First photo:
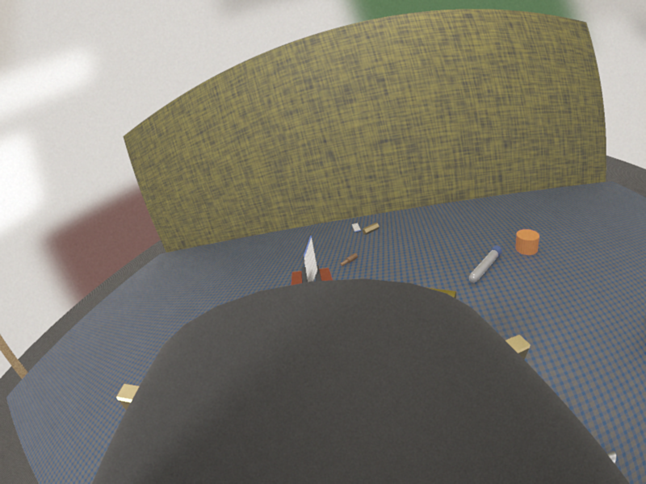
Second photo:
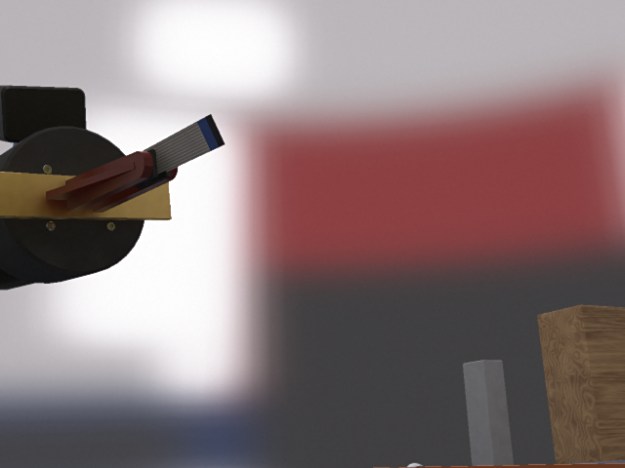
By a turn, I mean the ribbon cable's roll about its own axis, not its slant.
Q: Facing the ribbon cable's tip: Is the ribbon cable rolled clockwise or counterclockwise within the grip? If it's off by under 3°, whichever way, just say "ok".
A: counterclockwise
